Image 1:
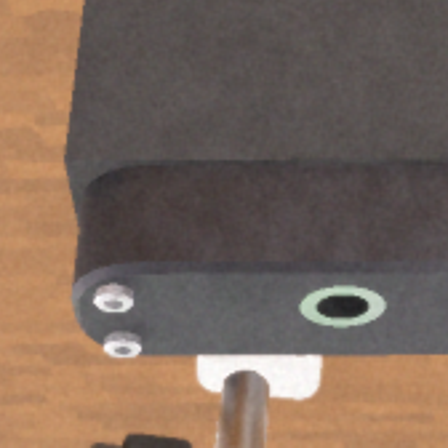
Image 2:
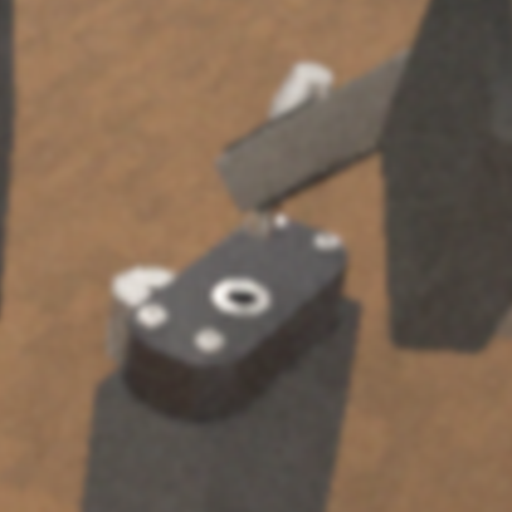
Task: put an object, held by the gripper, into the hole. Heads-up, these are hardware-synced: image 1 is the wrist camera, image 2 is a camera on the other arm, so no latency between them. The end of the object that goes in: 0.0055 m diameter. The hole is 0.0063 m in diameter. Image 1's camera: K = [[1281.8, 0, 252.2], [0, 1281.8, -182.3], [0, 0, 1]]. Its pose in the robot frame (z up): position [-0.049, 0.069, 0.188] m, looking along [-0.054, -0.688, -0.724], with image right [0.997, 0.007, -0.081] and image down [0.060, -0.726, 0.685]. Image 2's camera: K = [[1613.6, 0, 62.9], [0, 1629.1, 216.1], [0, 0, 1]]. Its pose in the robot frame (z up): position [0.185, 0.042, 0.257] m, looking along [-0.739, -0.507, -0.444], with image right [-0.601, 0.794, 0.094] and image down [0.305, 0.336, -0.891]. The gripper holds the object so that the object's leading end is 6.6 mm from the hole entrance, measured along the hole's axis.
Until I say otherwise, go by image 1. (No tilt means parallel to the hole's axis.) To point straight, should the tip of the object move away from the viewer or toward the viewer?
toward

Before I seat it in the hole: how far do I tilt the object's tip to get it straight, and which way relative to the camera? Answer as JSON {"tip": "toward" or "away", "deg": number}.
{"tip": "toward", "deg": 9.7}

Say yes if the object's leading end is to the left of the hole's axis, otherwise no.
Yes

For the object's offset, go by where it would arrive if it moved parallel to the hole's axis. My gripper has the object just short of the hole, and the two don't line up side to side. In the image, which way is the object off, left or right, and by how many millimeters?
Left, 11.2 mm

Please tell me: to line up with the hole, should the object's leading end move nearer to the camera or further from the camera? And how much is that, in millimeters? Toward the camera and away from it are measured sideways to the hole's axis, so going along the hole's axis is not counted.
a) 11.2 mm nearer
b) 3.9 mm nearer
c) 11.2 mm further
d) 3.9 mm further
b

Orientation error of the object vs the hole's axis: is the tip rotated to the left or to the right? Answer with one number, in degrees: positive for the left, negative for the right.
-4.7

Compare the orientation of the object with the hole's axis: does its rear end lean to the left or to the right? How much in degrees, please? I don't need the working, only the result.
4.7 degrees left
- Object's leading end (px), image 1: (247, 379)
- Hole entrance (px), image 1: (342, 306)
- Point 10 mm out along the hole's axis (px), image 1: (347, 393)
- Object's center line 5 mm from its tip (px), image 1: (242, 420)
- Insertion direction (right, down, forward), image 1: [0.00, -0.69, 0.73]
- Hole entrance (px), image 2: (241, 297)
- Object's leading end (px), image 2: (256, 233)
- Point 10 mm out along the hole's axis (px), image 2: (247, 249)
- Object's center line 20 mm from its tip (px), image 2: (289, 139)
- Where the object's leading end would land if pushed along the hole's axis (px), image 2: (252, 264)
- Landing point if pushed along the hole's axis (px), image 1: (247, 323)
